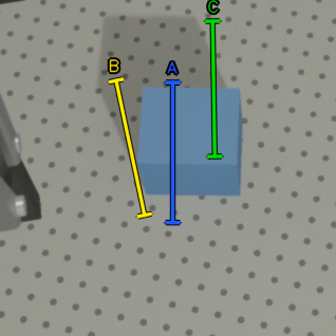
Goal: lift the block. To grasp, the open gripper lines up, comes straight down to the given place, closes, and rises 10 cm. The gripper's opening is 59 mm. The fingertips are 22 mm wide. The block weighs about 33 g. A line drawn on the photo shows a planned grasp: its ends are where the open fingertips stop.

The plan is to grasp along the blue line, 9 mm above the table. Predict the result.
It's held firmly, and lifts cleanly.
